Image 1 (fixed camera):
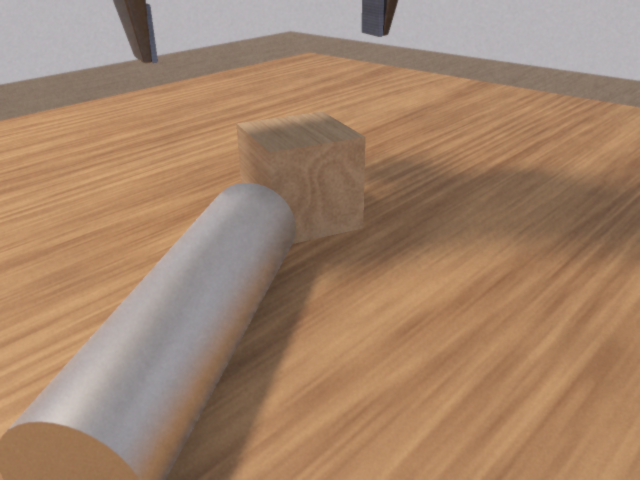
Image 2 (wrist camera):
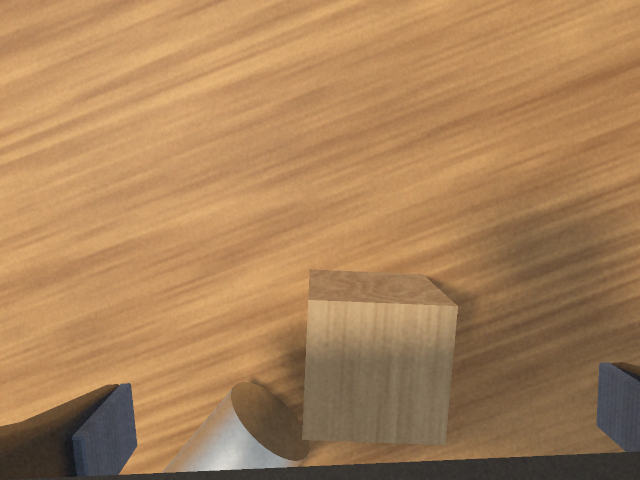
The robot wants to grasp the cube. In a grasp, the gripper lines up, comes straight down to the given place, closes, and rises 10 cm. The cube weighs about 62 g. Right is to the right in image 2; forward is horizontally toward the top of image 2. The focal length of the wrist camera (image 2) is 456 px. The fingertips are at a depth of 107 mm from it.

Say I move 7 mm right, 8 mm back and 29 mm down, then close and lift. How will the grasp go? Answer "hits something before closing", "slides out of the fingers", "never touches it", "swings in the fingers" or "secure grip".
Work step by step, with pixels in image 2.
Open fingertips: [197, 389] and [558, 373]
Their height above the table: 56 mm
Way in: clear.
Between the pads: nothing. They close 9 mm short of it.
Answer: never touches it
